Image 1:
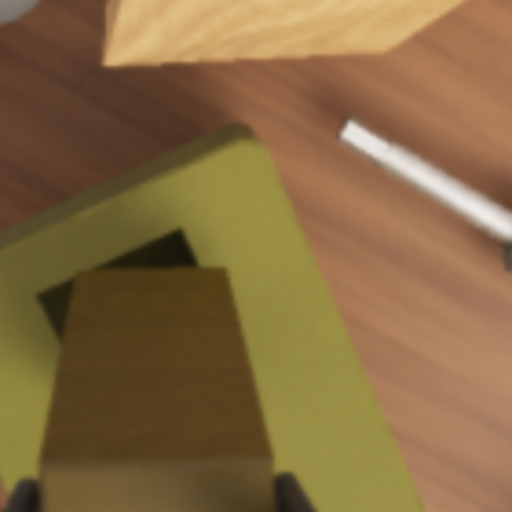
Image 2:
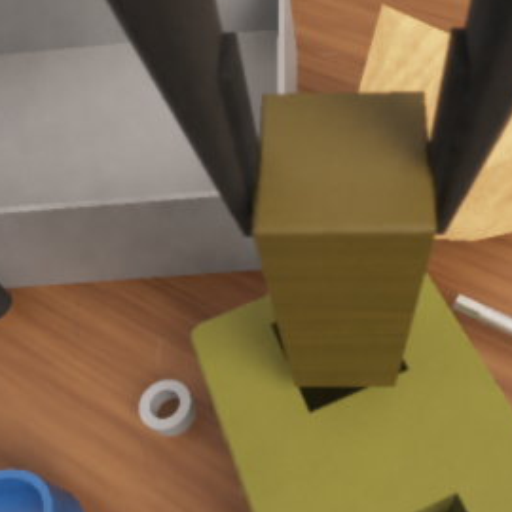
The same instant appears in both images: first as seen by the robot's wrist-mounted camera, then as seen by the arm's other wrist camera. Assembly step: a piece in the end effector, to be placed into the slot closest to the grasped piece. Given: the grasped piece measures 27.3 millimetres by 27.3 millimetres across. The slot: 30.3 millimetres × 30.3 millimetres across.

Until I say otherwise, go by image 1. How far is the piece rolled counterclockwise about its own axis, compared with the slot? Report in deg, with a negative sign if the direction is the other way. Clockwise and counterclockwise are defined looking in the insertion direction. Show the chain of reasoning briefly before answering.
Across its tip, its midline runs from (83, 339) to (222, 336)
Matched to the slot, that would run from (90, 366) to (216, 309)
So it's rolled about 24° clockwise
Final answer: -24
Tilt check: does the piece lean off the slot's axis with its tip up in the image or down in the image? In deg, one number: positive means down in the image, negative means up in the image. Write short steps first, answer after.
Tip at (153, 338)
50 mm back along its center line: (155, 452)
If it were straight, that would be at (139, 423)
The difference has a component of 29.4 px down in the image
At about 6.55 px/mm, that's 29.4 / 6.55 = 4.5 mm
Its tail end leans asin(4.5 / 50) = 5° that way, so its tip points up in the image
Final answer: -5
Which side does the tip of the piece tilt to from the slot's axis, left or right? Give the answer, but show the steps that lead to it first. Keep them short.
Tip at (153, 338)
50 mm back along its center line: (155, 452)
If it were straight, that would be at (139, 423)
The difference has a component of 16.0 px right
At about 6.92 px/mm, that's 16.0 / 6.92 = 2.3 mm
Its tail end leans asin(2.3 / 50) = 3° that way, so its tip points left
Final answer: left
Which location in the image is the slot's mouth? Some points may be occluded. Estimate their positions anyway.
(142, 333)
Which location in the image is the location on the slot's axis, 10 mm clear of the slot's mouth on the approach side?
(140, 346)
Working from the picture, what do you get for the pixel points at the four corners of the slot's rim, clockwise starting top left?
(35, 294), (181, 226), (249, 371), (105, 433)
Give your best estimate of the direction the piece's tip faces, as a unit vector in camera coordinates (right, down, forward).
[0.00, -0.36, 0.93]
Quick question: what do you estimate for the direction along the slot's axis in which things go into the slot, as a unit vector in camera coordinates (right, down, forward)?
[0.04, -0.27, 0.96]
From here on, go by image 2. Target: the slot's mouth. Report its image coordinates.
(337, 346)
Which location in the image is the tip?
(344, 341)
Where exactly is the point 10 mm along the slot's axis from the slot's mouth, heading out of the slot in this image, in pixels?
(335, 330)
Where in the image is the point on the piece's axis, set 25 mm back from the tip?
(344, 304)
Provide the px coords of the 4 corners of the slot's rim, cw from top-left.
(270, 324), (363, 286), (409, 369), (309, 413)
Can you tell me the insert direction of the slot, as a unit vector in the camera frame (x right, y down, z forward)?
[0.08, 0.49, 0.87]
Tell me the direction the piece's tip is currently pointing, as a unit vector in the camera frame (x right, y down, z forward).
[0.04, 0.41, 0.91]
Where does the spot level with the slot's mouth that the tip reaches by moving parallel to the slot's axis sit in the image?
(345, 346)
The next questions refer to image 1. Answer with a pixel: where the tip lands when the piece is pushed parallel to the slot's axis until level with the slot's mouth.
(153, 333)
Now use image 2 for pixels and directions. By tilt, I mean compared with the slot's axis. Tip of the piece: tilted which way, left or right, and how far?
2° to the left
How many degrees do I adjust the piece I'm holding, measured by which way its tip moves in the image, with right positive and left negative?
2°
